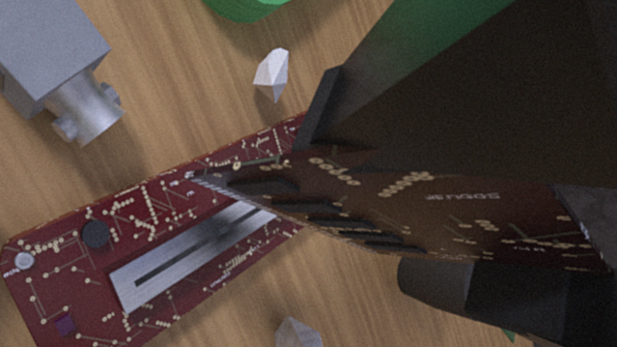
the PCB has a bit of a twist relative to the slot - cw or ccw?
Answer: cw

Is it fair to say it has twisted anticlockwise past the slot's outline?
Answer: No

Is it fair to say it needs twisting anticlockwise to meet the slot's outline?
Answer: Yes

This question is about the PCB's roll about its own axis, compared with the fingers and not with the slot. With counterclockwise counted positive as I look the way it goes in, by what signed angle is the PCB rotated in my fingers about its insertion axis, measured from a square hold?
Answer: 12°

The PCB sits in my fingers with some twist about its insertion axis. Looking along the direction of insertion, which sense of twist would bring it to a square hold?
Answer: Clockwise

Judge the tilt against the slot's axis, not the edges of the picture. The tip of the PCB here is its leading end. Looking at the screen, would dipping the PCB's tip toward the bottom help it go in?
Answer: No

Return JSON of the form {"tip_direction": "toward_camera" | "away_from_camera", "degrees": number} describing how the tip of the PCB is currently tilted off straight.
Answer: {"tip_direction": "toward_camera", "degrees": 2}

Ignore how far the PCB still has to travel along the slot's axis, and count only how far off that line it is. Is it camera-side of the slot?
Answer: No.

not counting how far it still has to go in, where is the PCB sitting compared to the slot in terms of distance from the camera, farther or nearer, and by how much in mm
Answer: farther, 6.1 mm
